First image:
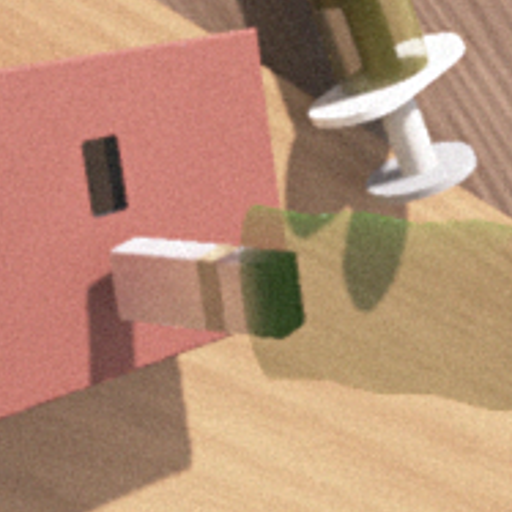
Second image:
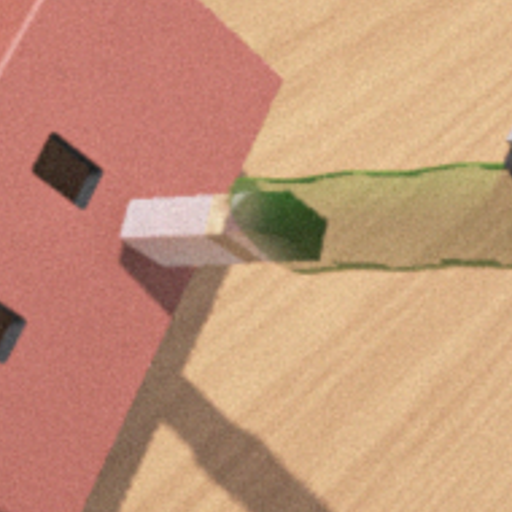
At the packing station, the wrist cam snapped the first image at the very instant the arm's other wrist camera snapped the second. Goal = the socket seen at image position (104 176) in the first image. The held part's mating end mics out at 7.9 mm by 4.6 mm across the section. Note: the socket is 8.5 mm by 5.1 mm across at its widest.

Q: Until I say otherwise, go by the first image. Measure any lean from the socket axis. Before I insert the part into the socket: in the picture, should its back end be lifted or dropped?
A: Lifted
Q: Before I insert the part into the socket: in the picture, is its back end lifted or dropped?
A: Dropped
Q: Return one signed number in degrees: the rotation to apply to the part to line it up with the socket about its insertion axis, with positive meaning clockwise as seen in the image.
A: 6
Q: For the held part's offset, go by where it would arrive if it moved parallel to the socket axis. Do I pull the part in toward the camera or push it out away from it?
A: Pull it in toward the camera, 1.2 mm.
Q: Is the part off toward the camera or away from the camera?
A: away from the camera
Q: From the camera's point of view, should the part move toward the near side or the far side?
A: Toward the near side.
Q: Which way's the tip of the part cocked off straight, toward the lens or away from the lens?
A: Toward
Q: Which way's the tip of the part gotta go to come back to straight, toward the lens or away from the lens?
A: Away
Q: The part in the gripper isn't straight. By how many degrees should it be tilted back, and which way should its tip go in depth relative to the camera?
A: 10°, tip away from the camera
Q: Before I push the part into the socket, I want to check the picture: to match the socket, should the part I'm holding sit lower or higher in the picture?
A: higher
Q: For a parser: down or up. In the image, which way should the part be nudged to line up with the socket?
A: up
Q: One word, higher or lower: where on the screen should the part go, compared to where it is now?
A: higher
